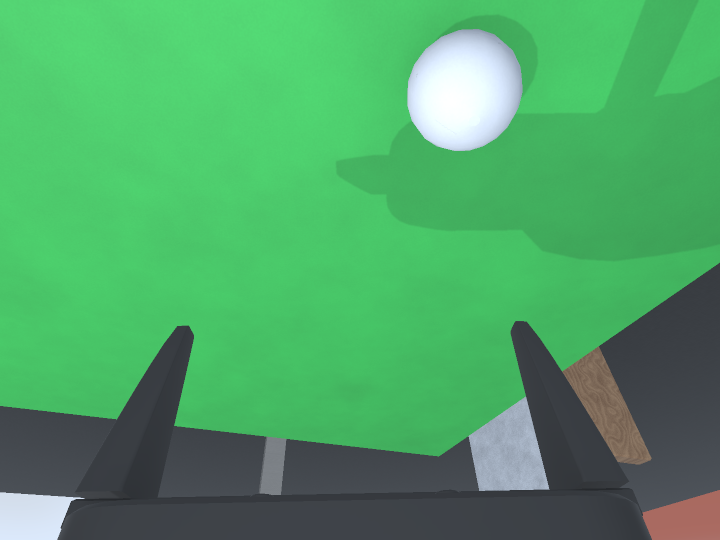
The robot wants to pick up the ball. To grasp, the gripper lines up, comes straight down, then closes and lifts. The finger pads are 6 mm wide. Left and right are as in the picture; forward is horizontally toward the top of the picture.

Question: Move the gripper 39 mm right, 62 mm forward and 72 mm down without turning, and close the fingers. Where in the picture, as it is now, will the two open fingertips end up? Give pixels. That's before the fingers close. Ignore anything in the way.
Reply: (318, 20) and (628, 20)

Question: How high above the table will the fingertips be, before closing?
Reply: 26 mm

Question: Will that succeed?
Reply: No

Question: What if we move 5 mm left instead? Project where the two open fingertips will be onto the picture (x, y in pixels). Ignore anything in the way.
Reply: (174, 330) and (495, 326)

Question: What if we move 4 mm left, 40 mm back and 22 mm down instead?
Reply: (224, 341) and (463, 338)

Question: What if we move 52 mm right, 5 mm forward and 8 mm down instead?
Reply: (363, 298) and (676, 294)

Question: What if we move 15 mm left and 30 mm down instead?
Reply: (170, 259) and (448, 256)

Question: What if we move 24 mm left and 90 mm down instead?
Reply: (188, 163) and (407, 162)

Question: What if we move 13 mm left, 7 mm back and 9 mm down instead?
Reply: (163, 319) and (459, 315)

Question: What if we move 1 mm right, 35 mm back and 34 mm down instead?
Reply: (240, 309) and (472, 306)

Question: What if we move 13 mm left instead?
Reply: (149, 331) and (471, 326)
